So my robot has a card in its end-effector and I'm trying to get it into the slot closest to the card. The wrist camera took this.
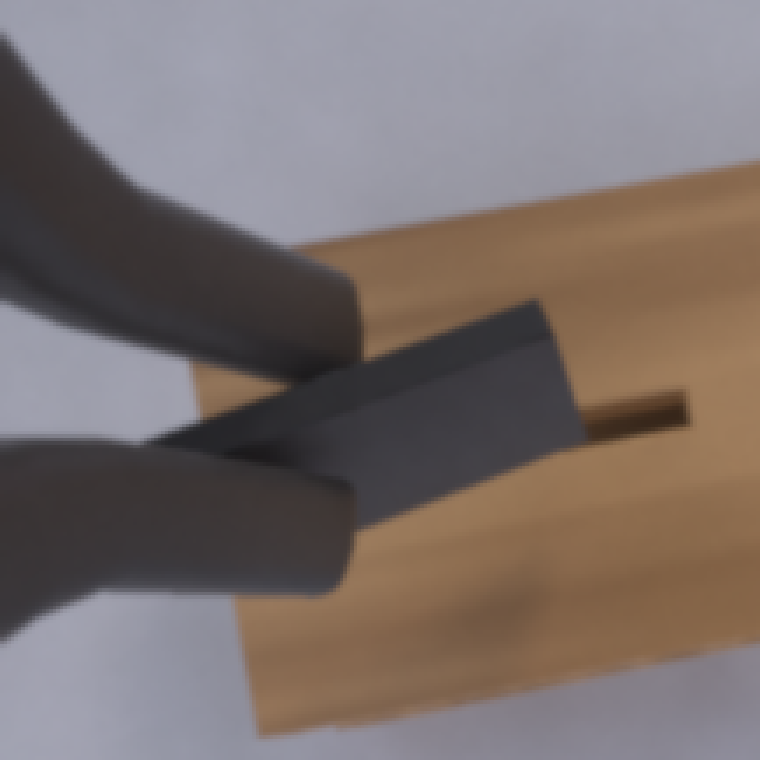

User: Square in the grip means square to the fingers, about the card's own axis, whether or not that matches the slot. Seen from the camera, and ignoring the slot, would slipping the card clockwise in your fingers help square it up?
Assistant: Yes
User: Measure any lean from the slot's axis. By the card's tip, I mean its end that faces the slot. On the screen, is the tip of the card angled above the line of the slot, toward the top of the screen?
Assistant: No
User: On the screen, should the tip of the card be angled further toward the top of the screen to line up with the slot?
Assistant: Yes
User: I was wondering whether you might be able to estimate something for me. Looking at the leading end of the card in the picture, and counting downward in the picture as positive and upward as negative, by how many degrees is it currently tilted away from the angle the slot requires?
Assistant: +6°
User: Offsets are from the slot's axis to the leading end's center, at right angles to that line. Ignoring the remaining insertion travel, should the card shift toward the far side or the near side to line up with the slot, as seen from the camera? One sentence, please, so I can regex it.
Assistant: It should shift toward the near side.
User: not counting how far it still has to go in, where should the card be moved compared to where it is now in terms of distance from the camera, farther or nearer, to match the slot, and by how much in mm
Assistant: nearer, 2.7 mm
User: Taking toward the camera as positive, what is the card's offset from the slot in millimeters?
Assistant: -2.7 mm
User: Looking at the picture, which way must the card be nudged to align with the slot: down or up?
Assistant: Up
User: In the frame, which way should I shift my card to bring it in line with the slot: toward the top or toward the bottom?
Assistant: top
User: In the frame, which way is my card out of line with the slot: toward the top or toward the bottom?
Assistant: bottom
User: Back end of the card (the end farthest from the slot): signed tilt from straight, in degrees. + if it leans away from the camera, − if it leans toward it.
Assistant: -11°
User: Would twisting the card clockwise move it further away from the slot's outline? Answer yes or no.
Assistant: No
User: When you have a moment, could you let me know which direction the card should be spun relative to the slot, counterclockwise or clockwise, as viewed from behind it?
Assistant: Clockwise
